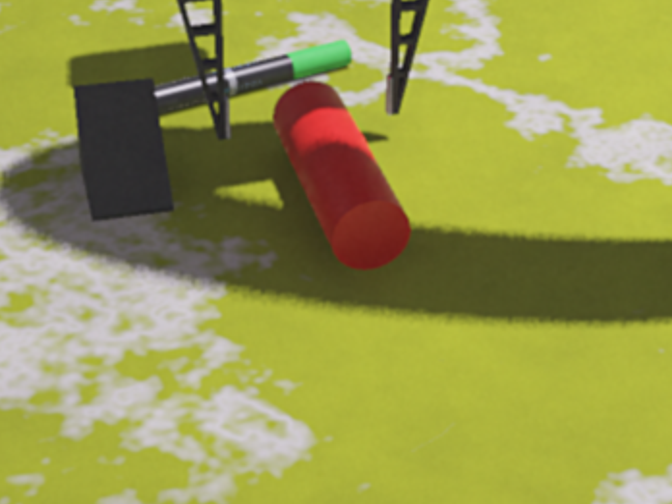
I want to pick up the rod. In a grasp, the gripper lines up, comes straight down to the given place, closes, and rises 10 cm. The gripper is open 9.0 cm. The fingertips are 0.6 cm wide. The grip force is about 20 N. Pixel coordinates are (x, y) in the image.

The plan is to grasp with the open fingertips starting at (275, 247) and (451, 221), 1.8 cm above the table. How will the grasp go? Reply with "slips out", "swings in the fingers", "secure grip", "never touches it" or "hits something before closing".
secure grip
